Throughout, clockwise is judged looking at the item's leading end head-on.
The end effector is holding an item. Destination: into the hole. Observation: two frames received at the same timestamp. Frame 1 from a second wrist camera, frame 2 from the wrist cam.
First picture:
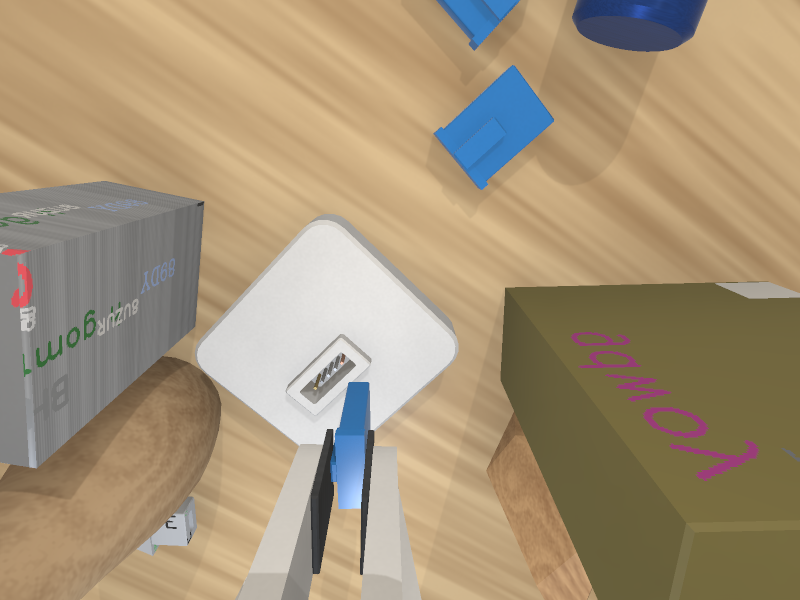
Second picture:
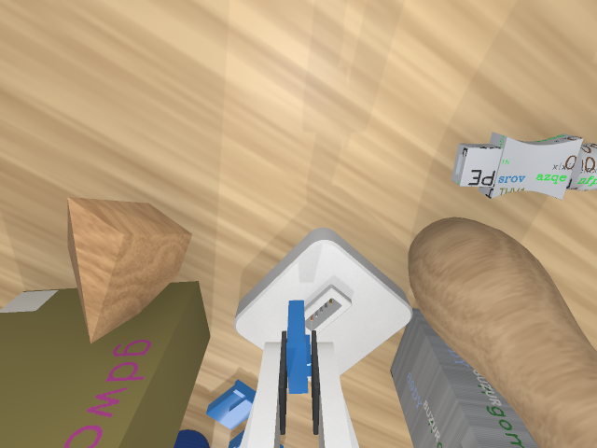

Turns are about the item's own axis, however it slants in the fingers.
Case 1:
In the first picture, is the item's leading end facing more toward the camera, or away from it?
away
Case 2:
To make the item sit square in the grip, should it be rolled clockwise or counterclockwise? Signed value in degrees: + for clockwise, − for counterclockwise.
-2.4
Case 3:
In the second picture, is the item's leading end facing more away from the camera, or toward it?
away
